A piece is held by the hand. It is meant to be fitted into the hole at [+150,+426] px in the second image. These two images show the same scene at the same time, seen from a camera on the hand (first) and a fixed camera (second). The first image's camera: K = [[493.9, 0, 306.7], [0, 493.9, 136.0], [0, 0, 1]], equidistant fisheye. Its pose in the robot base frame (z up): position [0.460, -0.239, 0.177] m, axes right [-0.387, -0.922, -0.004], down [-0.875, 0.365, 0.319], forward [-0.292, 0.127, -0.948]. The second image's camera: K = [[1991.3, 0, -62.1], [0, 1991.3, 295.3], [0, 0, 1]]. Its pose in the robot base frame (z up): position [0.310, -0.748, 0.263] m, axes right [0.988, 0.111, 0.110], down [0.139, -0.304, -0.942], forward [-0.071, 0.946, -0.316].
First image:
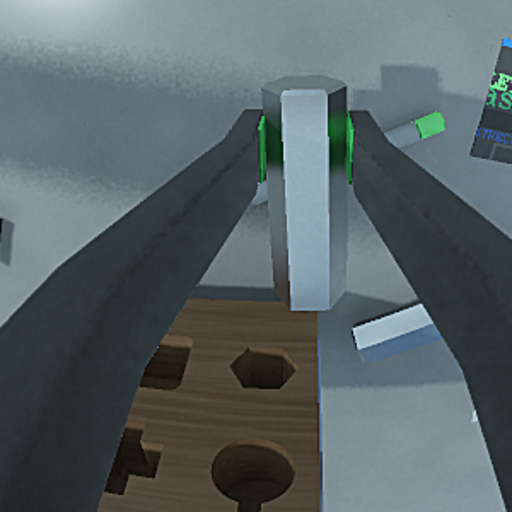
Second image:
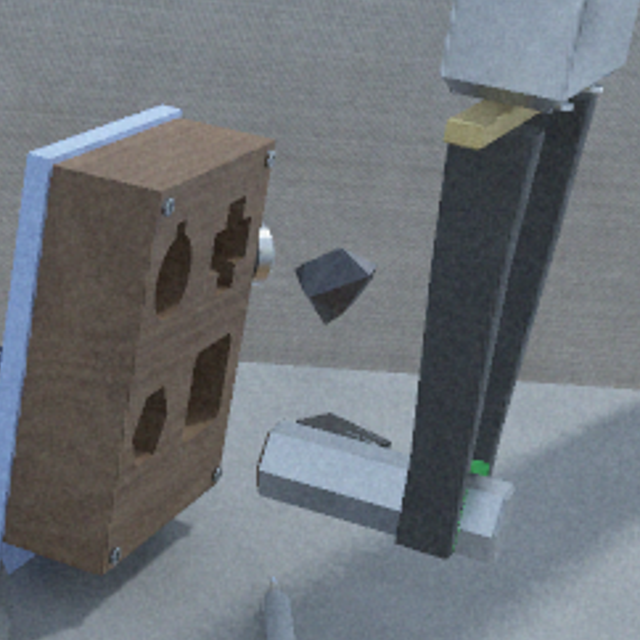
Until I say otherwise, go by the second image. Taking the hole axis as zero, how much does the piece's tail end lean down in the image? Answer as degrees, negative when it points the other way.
-0.8

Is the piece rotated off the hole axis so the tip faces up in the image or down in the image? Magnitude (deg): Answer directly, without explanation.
0.8° down

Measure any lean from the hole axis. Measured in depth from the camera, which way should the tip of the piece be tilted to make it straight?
Away from the camera

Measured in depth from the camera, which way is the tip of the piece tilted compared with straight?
Toward the camera

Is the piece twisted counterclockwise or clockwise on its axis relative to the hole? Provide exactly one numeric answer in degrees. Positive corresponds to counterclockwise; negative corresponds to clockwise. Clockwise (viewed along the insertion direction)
+0.2

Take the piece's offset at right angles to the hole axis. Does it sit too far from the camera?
No.

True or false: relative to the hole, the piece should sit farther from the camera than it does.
True
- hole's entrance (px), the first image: (263, 367)
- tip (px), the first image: (310, 294)
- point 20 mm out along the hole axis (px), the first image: (261, 329)
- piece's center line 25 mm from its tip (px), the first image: (308, 227)
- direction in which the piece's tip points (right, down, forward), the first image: [0.03, 0.95, 0.32]
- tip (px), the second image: (267, 456)
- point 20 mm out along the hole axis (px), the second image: (209, 444)
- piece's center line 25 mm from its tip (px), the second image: (350, 480)
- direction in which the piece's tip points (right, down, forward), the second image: [-0.88, -0.24, 0.41]
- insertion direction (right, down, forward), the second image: [-0.86, -0.25, 0.44]
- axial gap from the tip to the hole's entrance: 44.1 mm
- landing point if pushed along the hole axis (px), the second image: (131, 414)
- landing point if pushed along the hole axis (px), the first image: (308, 385)
